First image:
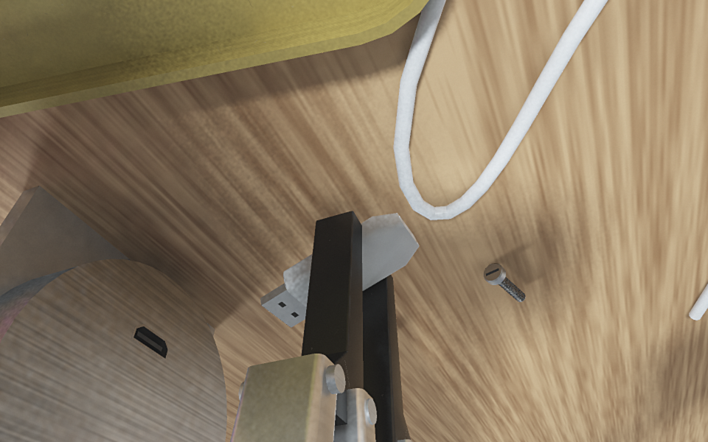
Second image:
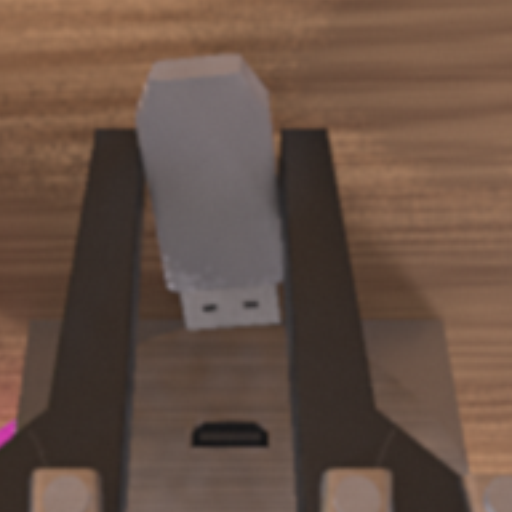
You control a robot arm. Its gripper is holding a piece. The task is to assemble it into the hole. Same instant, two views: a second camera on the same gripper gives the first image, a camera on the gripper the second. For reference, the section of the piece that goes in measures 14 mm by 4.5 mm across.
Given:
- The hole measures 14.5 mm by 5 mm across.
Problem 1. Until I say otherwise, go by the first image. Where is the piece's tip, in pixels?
(275, 311)
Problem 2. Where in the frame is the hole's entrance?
(152, 341)
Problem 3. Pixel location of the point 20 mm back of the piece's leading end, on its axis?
(333, 275)
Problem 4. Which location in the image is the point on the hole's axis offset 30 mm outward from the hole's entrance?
(236, 322)
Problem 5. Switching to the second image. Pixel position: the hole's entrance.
(229, 435)
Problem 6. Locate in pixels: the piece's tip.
(233, 316)
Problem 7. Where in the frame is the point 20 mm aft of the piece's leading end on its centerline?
(218, 214)
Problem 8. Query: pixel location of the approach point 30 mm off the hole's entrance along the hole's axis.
(232, 359)
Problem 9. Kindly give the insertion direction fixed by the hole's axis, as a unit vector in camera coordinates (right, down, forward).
[0.00, 0.67, 0.74]
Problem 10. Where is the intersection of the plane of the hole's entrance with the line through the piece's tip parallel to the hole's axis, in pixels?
(229, 430)
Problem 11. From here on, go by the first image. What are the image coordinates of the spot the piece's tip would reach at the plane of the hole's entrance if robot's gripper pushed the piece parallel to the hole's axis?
(152, 338)
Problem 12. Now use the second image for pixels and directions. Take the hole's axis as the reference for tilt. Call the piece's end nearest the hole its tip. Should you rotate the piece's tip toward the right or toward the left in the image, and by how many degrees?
Toward the left, 8°
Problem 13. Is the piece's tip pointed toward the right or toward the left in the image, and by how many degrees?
Toward the right, 8°
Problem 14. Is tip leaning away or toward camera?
toward
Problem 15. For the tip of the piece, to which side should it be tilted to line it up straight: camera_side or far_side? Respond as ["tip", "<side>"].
["tip", "far_side"]
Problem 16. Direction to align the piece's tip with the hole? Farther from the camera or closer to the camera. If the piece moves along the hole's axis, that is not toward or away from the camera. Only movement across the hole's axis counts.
Closer
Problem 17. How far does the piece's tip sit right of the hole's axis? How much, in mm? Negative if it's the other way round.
0.0
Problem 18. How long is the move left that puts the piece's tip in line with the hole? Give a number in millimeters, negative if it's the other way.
0.0
